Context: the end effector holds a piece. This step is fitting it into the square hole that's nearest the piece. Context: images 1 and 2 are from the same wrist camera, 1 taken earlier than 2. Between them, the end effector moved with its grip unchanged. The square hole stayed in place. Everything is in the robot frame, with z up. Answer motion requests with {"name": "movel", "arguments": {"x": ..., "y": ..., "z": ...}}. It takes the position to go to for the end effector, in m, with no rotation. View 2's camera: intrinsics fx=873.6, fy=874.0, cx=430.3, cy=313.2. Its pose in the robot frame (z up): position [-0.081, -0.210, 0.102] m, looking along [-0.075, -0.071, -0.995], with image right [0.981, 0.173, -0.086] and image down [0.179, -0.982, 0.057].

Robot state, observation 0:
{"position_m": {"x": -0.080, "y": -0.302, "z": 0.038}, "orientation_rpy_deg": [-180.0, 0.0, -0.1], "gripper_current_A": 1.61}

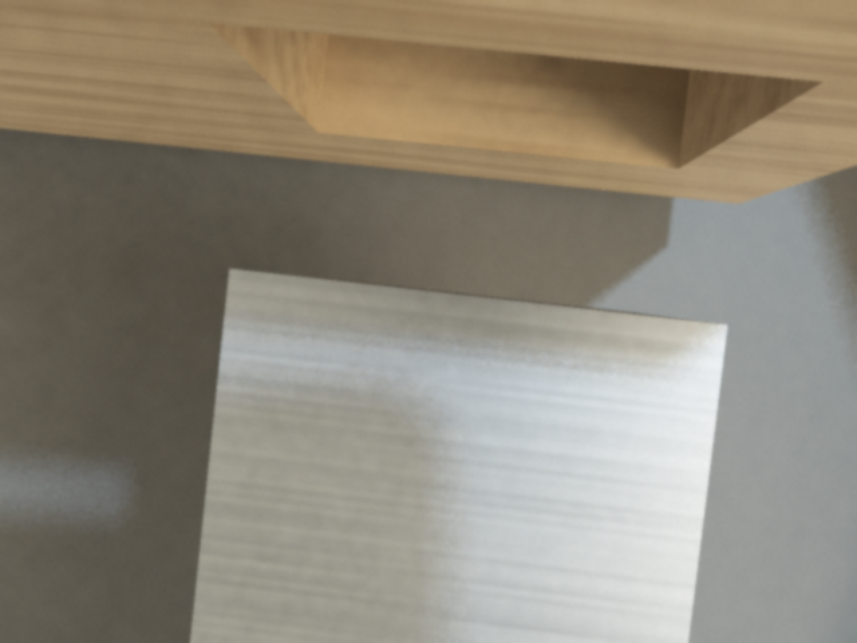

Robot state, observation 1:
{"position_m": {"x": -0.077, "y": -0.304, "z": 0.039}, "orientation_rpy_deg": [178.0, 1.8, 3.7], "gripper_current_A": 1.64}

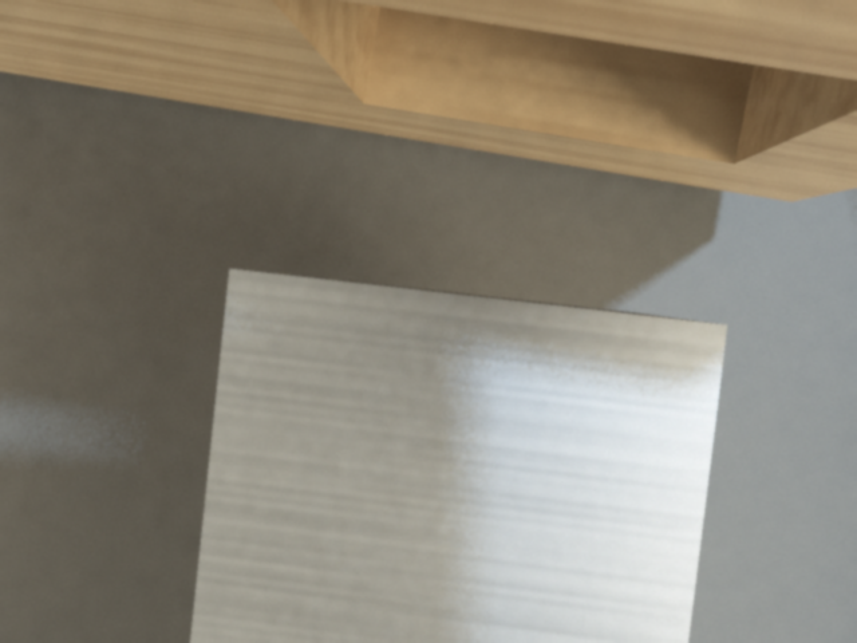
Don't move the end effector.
{"name": "movel", "arguments": {"x": -0.077, "y": -0.304, "z": 0.039}}

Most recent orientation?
[178.0, 1.8, 3.7]
